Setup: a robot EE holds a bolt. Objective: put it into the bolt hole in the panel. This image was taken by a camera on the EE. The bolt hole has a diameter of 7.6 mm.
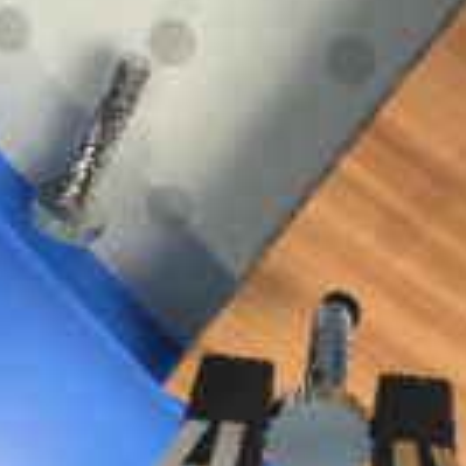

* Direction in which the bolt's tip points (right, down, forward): [0.04, -0.48, 0.88]
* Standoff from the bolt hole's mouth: 8.8 mm
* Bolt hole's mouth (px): (338,312)
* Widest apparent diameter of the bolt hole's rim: 46 px
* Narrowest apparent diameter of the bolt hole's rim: 40 px
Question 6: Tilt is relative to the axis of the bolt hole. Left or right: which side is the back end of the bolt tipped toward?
Right
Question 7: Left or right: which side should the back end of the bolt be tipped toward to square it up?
Left
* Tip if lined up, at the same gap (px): (330,337)
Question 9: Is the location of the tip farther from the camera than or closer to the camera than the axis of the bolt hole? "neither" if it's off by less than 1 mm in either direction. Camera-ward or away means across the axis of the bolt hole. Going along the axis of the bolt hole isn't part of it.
Closer
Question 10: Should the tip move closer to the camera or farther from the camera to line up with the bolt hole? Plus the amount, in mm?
3.3 mm farther
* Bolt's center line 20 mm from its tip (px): (324,387)
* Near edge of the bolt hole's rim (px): (344,292)
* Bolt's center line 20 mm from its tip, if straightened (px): (310,385)
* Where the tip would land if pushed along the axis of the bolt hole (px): (340,293)
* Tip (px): (332,319)
